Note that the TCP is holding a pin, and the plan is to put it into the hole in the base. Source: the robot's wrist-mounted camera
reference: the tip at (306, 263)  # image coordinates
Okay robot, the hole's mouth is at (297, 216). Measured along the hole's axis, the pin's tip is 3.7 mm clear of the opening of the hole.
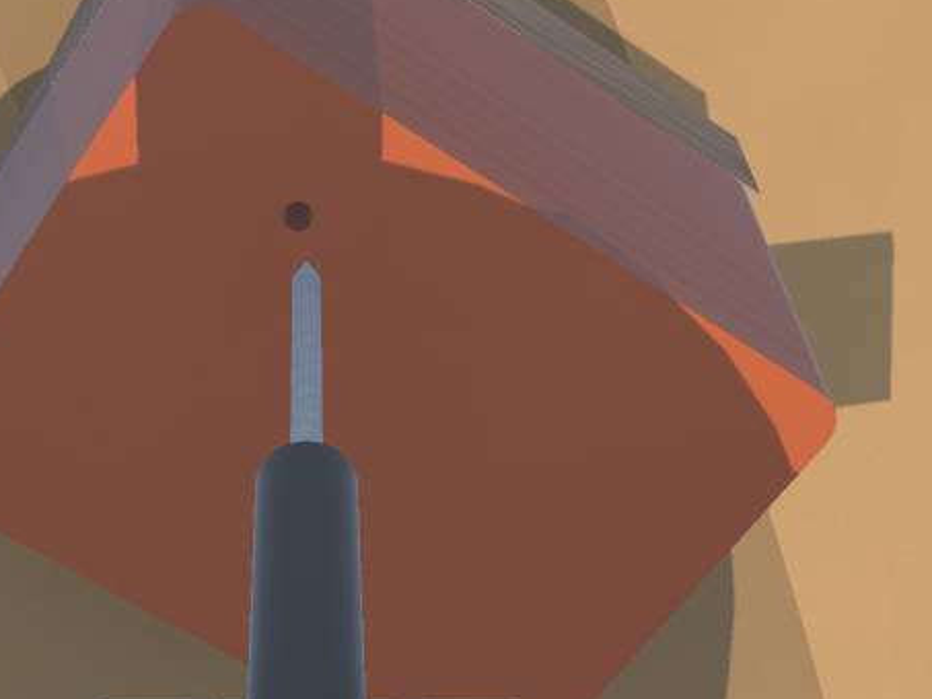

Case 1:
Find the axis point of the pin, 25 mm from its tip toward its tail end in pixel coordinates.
(306, 434)

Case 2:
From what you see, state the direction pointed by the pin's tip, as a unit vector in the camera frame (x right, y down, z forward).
[0.00, -0.56, 0.83]

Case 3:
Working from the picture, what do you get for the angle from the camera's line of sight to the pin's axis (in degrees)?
25

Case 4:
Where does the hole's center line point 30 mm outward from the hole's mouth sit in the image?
(296, 415)

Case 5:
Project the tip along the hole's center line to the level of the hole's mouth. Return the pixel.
(306, 241)

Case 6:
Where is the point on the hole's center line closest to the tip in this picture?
(297, 237)

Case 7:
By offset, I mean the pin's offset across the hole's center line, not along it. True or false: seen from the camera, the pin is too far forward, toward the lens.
False

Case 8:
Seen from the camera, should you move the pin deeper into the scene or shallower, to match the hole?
Shallower

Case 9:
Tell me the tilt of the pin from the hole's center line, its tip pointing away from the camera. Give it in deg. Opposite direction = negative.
0

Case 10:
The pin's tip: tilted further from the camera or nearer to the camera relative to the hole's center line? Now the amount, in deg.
0°

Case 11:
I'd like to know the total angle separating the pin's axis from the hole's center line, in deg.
0
